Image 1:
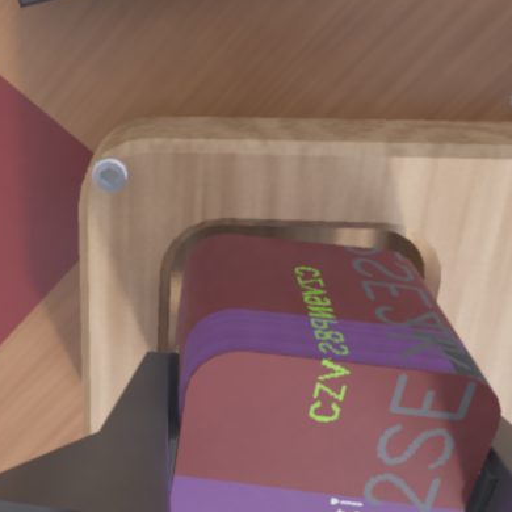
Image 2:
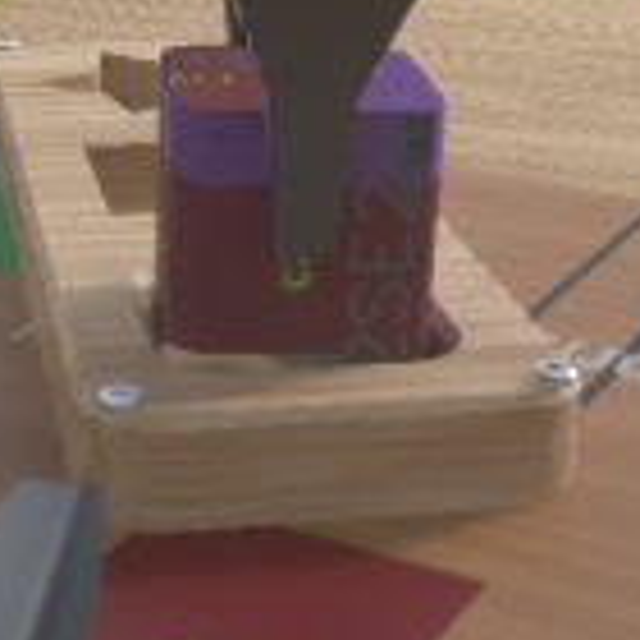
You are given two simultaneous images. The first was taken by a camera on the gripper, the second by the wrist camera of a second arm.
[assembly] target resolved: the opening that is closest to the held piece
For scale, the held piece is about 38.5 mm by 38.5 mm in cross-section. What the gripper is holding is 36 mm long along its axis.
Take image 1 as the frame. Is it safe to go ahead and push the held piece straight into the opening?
Not yet. Roll the held piece 4° counterclockwise, as seen from its back end. Then push it straight in.
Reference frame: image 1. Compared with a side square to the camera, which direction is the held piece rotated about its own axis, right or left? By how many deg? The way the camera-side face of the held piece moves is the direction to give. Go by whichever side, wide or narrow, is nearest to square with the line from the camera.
22° right
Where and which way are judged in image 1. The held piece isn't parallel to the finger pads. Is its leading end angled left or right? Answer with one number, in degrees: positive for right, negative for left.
0
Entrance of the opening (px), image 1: (289, 343)
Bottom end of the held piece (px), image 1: (285, 341)
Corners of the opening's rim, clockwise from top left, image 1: (173, 227), (438, 235), (394, 446), (164, 433)
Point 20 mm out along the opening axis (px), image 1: (306, 410)
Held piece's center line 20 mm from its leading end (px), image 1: (302, 411)
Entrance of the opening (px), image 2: (289, 308)
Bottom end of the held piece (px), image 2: (286, 306)
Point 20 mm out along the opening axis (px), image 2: (293, 182)
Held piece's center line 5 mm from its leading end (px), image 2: (287, 275)
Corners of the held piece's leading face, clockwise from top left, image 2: (151, 264), (387, 263), (436, 354), (170, 356)
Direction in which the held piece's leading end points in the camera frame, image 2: [-0.03, 0.93, 0.36]
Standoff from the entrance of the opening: 0.6 mm
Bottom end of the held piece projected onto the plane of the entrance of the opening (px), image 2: (286, 310)
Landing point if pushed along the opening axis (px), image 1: (285, 339)
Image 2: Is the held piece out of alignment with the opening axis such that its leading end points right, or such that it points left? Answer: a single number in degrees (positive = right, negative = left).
-1
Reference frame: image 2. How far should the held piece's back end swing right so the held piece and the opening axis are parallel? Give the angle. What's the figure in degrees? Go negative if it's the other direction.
-1
